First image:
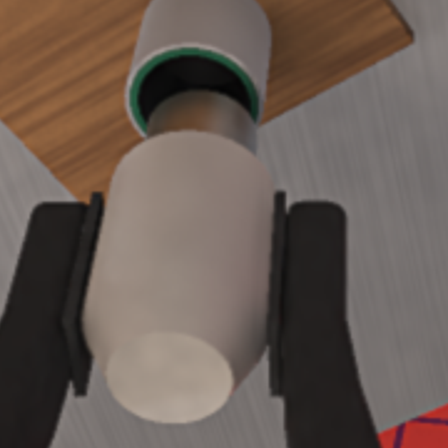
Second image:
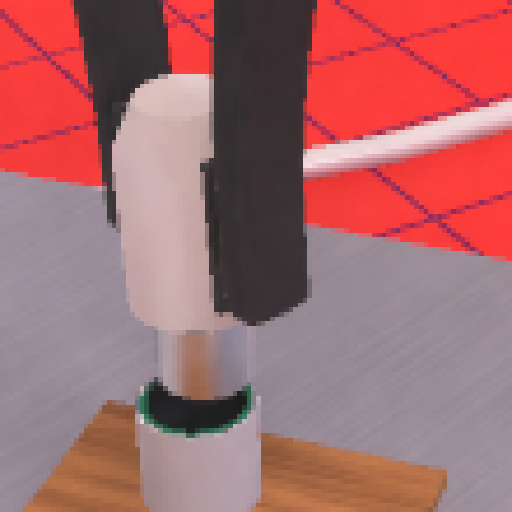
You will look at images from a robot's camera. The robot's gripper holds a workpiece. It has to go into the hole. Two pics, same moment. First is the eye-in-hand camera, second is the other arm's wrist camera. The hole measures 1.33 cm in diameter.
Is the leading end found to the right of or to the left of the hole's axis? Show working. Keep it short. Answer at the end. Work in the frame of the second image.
Leading end at (208, 383), hole at (196, 401)
Gap along the axis ≈ 1.2 mm
Pushed straight in, it lands at (209, 390)
Its miss has a component of 13.6 px to the right
Scale that way ≈ 7.61 px/mm
Offset = 13.6 / 7.61 = 1.8 mm
So: right
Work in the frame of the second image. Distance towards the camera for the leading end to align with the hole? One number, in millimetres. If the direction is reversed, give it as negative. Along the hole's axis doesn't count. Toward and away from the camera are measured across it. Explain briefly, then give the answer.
The second image: leading end at (208, 383), hole at (196, 401)
The first image: leading end at (203, 128), hole at (194, 103)
Let g be the gap along the axis, d the offset away from the second image's camera, and s the offset to the right in the second image
s ≈ 1.8 mm
In the second image it looks 2.3 mm out along the axis: 0.81 g + 0.59 d = 2.3
In the first image it looks 1.6 mm across the axis (right is positive): 0.94 d - 0.33 s = 1.6
Solving: g = 1.1 mm, d = 2.3 mm
So: 2.3
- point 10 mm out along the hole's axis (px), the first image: (185, 153)
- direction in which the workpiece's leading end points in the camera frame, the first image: [0.01, -0.62, 0.78]
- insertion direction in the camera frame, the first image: [0.03, -0.63, 0.77]
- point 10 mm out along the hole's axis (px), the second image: (191, 338)
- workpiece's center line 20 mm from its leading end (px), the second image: (196, 253)
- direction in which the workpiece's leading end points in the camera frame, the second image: [0.03, 0.82, 0.58]
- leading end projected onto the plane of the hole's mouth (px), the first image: (204, 122)
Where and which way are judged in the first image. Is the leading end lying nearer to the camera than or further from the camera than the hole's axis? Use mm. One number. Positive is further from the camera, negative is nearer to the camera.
2.5
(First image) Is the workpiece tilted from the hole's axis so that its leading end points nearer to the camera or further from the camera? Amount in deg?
further, 1°
